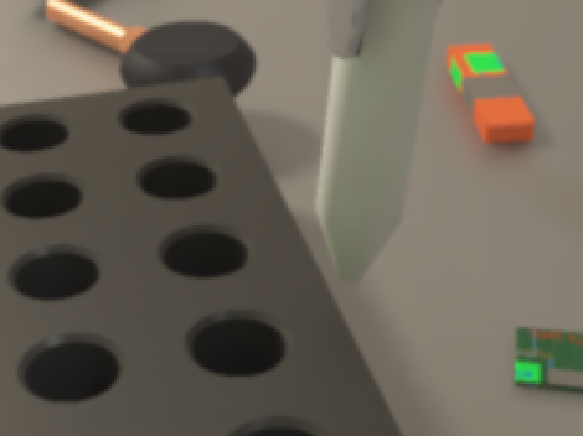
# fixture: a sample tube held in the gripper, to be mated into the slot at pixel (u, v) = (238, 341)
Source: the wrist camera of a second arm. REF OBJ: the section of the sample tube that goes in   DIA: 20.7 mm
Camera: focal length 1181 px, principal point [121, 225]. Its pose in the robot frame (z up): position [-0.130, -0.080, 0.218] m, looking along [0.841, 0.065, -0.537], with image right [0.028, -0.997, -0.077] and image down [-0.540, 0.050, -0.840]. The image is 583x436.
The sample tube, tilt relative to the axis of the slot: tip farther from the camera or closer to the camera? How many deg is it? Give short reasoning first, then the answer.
If it were straight, the sample tube would be seen about 55° from end-on
It's seen about 59° from end-on
Its back end leans 59 - 55 = 4° farther from the camera, so its tip points closer to the camera
So: Closer, 4 deg
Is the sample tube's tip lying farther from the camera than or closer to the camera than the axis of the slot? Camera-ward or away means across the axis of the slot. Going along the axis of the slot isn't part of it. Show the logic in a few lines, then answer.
Tip at [349, 278], slot at [238, 341]
Gap along the axis ≈ 2.4 mm
Pushed straight in, it lands at [349, 285]
Its miss has a component of 57.1 px farther from the camera
Scale that way ≈ 2.49 px/mm
Offset = 57.1 / 2.49 = 22.9 mm
So: Farther
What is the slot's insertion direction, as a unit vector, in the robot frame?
[0.00, 0.00, -1.00]
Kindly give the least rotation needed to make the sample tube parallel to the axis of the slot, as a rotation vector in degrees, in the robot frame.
[-6, -4, 0]
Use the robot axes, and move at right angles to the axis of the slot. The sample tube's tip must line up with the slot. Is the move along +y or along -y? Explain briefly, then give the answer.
Move right ≈ -26.5 mm, along [-0.10, -1.00, 0.00]
Move farther from the camera ≈ -22.9 mm, along [1.00, -0.10, 0.00]
y: -26.5 × -1.0 + -22.9 × -0.1 = 28.8 mm
So: +y
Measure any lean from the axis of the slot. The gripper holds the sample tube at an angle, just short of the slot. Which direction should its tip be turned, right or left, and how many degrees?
Right, 6 degrees
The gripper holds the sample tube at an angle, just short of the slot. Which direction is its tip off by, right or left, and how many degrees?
Left, 6 degrees
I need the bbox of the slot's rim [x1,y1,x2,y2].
[191, 313, 286, 372]
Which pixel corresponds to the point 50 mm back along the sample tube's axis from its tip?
[376, 90]
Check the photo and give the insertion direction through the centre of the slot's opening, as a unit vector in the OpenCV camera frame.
[0.08, 0.84, 0.54]
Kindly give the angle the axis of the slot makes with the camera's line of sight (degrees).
52 deg
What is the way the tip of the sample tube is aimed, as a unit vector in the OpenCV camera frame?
[-0.03, 0.87, 0.48]
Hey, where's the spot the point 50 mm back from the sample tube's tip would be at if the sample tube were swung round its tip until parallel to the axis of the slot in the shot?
[355, 97]
